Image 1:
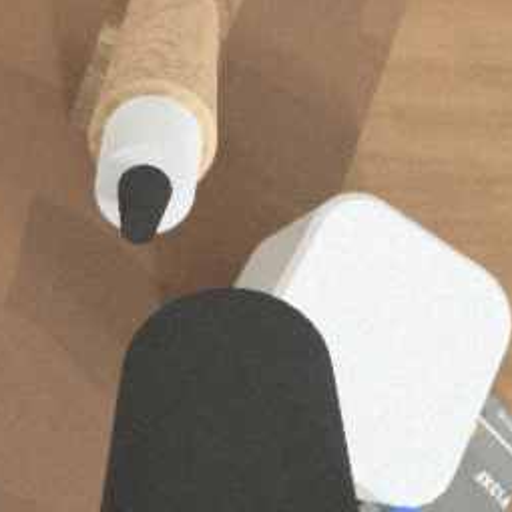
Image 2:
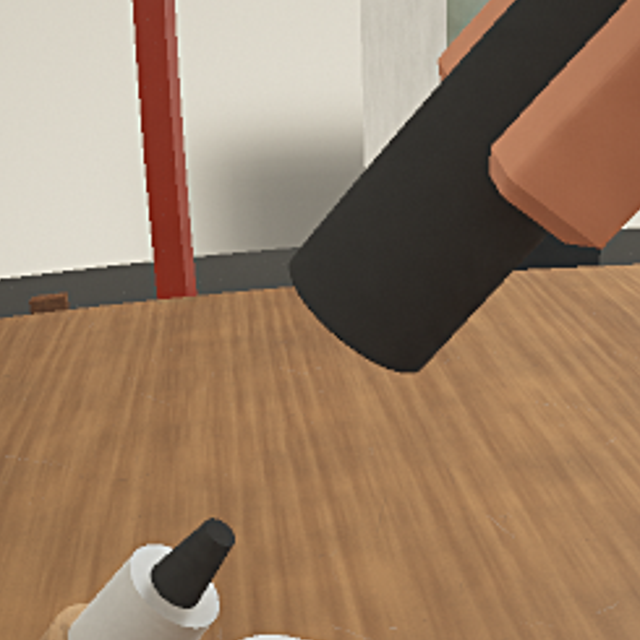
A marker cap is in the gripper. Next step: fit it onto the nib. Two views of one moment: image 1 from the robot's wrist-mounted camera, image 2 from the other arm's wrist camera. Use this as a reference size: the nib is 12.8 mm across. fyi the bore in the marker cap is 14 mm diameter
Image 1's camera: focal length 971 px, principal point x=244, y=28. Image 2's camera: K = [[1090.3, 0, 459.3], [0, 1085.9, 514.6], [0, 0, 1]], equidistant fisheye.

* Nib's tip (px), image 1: x=138, y=228
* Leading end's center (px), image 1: x=227, y=378
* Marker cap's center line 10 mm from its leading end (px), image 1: x=228, y=466
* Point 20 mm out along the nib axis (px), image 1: x=120, y=341
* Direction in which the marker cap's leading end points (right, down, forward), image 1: [-0.03, -0.29, 0.96]
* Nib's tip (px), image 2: x=220, y=532
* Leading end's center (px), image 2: x=356, y=314
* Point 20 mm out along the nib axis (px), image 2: x=333, y=401
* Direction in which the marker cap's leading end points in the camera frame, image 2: [-0.65, 0.64, 0.41]
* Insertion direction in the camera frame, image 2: [-0.65, 0.64, 0.41]
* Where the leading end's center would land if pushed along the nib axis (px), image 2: x=218, y=476
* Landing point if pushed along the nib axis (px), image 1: x=225, y=228
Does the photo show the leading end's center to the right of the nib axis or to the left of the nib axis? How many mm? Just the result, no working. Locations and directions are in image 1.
Right, 9.3 mm
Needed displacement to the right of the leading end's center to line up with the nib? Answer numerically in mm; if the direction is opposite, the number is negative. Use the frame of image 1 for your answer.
-9.3
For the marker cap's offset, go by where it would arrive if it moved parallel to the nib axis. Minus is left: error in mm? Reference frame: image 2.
-4.0 mm
